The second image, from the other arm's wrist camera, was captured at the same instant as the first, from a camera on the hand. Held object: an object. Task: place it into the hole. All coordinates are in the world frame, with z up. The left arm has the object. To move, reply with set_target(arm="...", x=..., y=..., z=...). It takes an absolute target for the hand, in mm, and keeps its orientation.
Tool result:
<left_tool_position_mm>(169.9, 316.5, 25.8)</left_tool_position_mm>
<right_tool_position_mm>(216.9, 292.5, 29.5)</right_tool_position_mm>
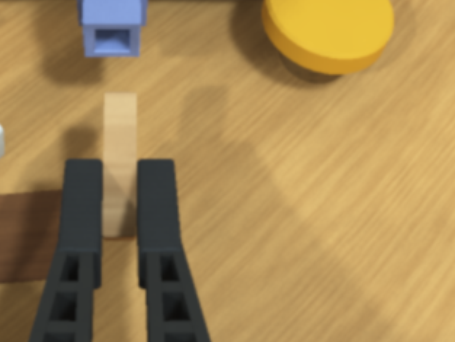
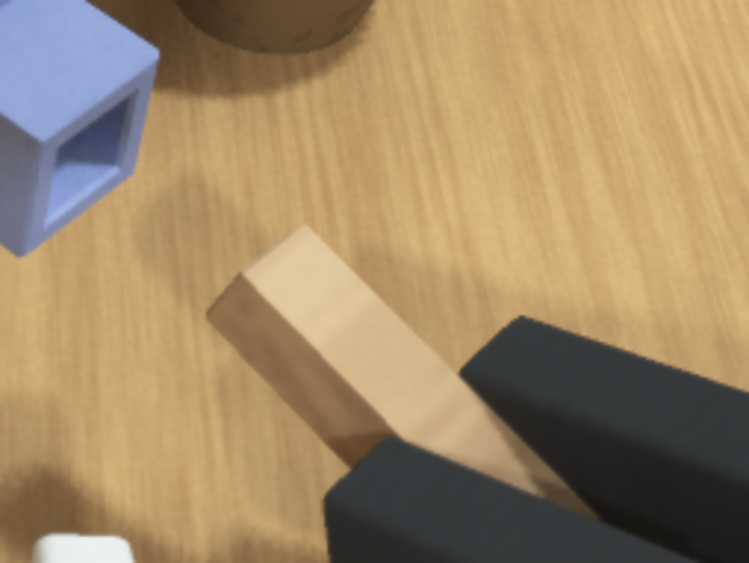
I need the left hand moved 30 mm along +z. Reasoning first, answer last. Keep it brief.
Now at (169.9, 316.5, 25.8)
Move by (0.0, 0.0, 30.0)
x: 169.9 + 0.0 = 169.9
y: 316.5 + 0.0 = 316.5
z: 25.8 + 30.0 = 55.8
Answer: set_target(arm="left", x=169.9, y=316.5, z=55.8)
